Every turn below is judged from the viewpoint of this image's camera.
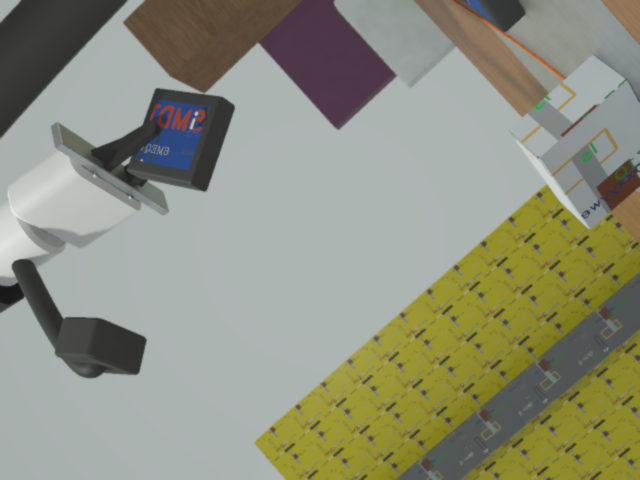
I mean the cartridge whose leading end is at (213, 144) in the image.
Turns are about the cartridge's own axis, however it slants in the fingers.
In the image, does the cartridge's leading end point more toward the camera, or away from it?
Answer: Toward
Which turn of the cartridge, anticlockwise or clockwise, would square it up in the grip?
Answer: Clockwise
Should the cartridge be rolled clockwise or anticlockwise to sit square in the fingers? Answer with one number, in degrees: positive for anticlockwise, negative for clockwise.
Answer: -5
